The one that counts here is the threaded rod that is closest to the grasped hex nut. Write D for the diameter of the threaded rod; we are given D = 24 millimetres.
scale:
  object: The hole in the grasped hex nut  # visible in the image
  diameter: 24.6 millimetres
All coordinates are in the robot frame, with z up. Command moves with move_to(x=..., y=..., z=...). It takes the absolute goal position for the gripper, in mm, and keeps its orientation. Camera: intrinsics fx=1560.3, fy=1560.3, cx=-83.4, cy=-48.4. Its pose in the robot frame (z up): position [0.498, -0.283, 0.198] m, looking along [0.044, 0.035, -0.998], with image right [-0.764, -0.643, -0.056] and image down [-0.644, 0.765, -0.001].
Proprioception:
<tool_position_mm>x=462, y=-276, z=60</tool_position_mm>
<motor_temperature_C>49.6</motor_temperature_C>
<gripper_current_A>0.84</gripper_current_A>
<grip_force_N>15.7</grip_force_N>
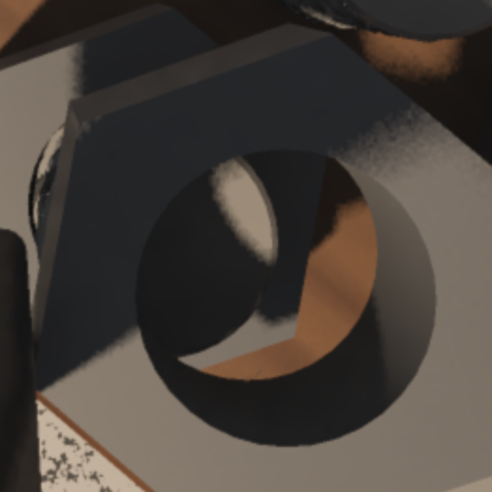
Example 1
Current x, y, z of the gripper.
x=462, y=-276, z=60
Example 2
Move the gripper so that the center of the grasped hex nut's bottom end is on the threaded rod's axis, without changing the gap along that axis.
move_to(x=469, y=-271, z=60)
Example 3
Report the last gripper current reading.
0.84 A
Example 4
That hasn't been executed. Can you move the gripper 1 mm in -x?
move_to(x=461, y=-276, z=60)
